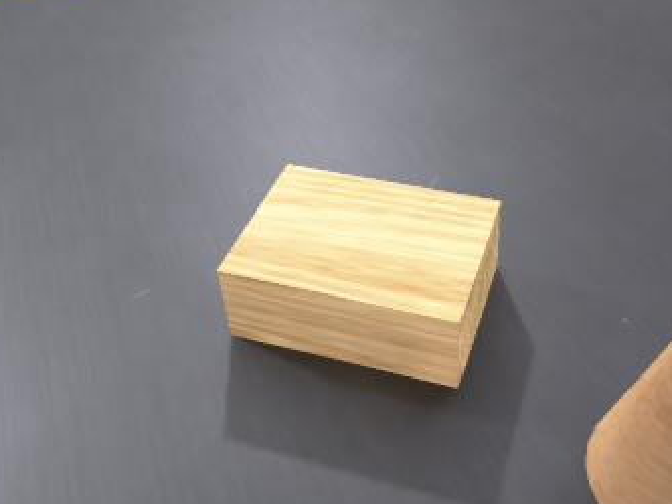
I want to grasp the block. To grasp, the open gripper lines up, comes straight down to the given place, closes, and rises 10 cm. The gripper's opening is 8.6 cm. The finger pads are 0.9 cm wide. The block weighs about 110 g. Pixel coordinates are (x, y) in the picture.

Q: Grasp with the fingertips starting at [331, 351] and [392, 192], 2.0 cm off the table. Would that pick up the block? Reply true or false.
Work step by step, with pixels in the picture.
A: Way in: clear.
The fingers overlap it by 1.4 cm from their tips.
Width at the pads: 6.3 cm
Once gripped, the pads press on it head-on.
Weight: about 110 g
Center of mass: [366, 267], 0.0 cm horizontally from the middle of where it's gripped
The pads can hold that.
Answer: true
